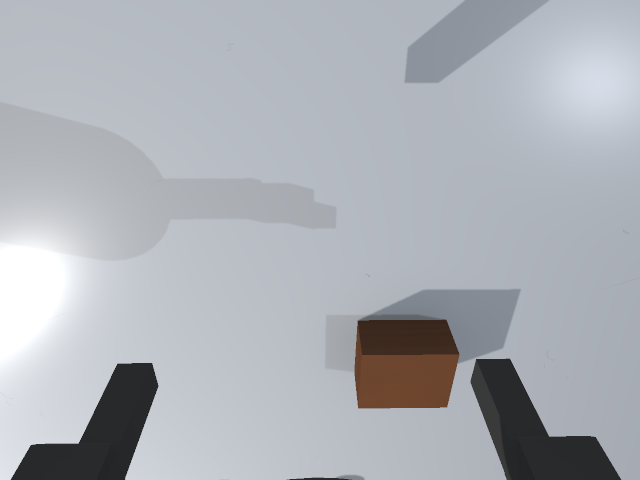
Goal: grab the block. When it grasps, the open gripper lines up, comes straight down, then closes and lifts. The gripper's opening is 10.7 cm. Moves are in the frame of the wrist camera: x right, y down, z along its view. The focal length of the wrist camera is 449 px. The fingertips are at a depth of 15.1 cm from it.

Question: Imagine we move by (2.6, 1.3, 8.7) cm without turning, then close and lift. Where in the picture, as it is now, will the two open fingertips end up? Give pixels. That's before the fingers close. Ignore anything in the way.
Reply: (264, 349) and (466, 347)

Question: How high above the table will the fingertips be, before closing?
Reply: 1.4 cm

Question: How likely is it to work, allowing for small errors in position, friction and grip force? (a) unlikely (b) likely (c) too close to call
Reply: b

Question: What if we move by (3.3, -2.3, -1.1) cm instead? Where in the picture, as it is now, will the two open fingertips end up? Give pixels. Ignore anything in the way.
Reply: (247, 311) and (587, 307)

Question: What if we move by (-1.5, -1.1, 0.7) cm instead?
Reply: (119, 336) and (423, 333)

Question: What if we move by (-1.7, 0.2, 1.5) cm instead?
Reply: (126, 367) and (414, 363)

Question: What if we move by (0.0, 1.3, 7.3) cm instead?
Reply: (209, 356) and (423, 354)
